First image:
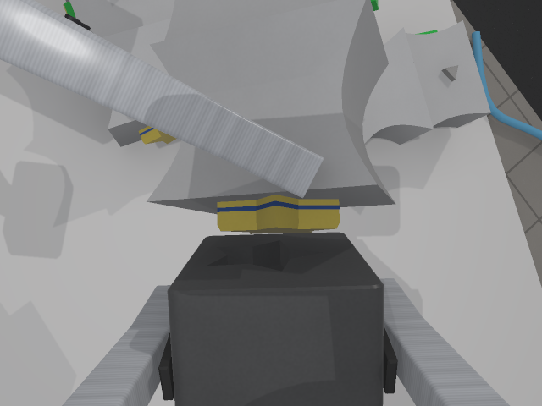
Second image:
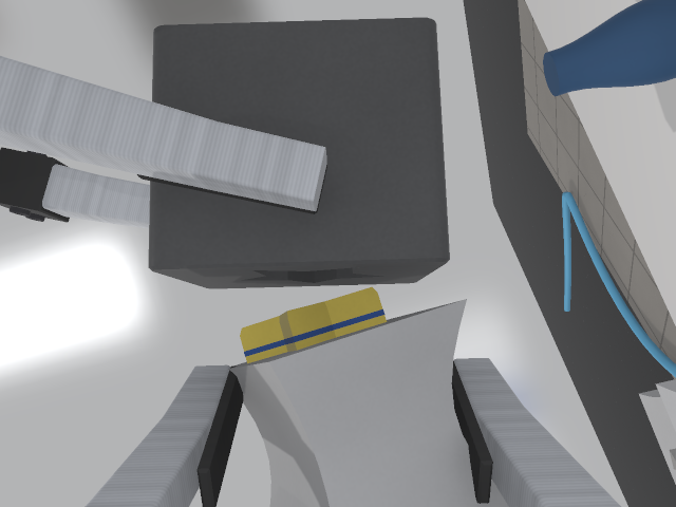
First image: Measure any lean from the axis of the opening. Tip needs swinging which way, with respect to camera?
Away from the camera.
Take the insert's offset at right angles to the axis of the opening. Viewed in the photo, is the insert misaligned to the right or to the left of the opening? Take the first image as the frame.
Right
